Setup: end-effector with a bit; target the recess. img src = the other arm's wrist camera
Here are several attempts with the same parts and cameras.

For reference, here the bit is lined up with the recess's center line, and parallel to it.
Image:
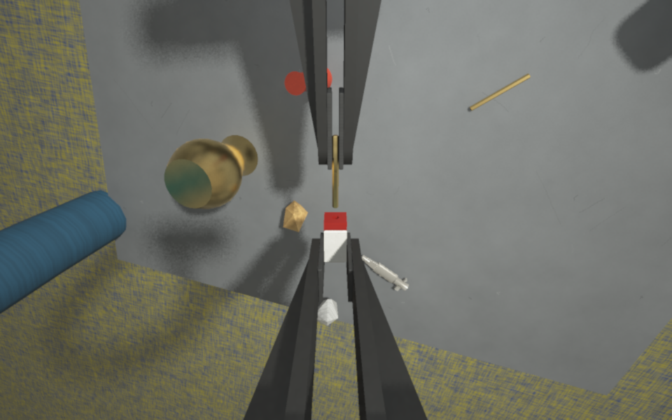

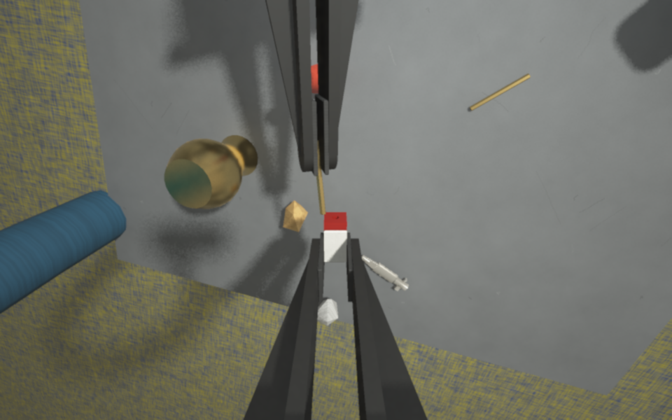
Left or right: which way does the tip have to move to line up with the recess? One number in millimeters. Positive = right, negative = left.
7.1
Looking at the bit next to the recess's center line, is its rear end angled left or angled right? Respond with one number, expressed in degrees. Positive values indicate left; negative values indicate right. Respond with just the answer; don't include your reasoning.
5
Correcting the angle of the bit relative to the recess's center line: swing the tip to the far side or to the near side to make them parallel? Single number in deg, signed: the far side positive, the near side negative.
8

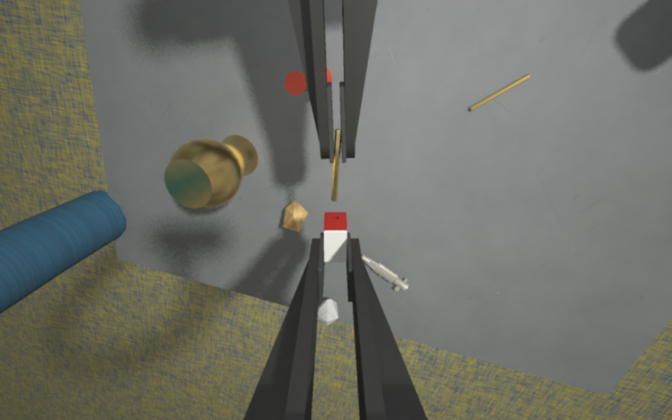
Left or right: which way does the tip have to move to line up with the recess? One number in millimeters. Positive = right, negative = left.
0.7
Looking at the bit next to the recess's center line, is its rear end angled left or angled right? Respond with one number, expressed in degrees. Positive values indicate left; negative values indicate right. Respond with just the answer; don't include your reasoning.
-3
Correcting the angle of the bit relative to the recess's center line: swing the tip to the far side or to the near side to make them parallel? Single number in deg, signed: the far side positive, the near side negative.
0
